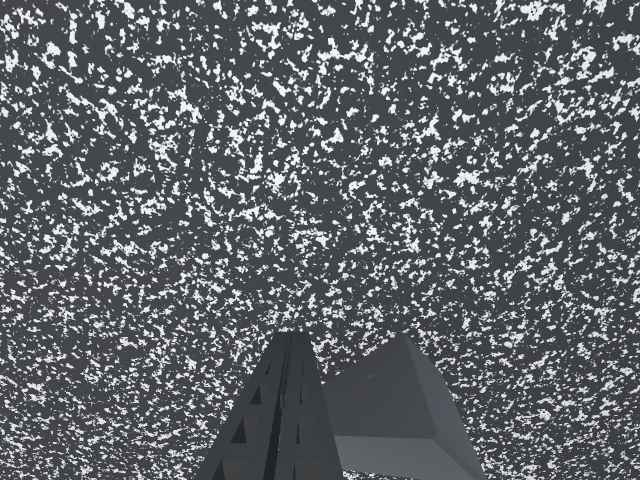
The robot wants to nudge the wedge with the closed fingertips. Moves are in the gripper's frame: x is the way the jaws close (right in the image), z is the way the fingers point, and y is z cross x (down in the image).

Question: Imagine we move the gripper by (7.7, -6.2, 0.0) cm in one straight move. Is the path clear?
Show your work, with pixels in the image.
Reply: Path of the gripper's tip: (292, 338) to (586, 139)
Height above the table: 1.5 cm to 1.5 cm
Nothing is in the way.
Answer: Yes

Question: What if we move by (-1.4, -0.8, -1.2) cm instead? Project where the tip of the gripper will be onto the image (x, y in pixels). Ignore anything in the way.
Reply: (238, 343)
